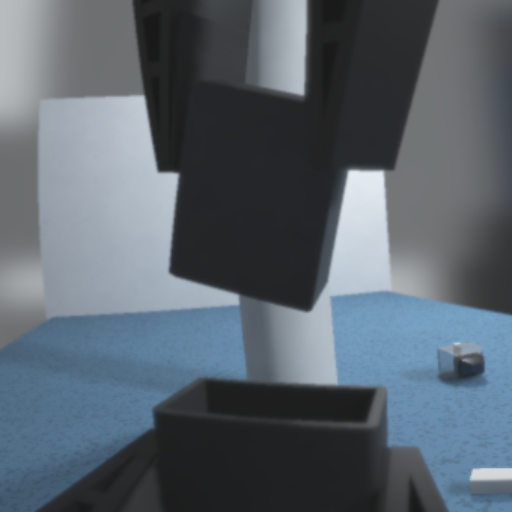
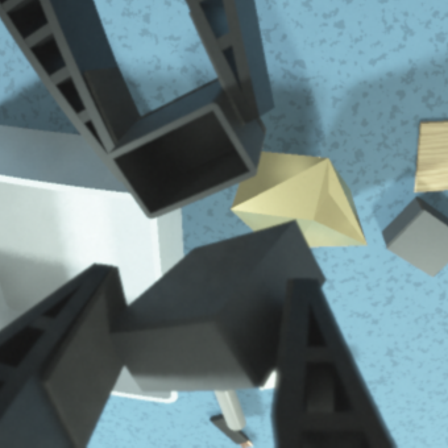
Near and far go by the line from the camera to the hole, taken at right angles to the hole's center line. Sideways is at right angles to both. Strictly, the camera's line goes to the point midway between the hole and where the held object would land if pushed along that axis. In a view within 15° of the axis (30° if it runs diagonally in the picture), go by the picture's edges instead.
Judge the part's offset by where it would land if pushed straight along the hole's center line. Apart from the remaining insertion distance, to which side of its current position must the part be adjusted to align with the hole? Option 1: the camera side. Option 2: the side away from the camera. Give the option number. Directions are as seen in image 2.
1
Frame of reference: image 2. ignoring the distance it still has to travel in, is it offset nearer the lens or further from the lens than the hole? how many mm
further from the lens, 7.2 mm
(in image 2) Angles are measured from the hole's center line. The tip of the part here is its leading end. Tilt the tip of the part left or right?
Left
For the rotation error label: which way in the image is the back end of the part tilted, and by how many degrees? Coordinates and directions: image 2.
Left, 19°
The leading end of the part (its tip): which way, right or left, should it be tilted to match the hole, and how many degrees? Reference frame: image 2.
Left, 19°
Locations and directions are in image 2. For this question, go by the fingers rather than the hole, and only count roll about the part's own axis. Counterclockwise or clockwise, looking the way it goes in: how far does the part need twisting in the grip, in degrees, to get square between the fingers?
clockwise, 25 degrees
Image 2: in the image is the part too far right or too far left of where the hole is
too far right
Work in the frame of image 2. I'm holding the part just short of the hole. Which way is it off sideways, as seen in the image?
Right.
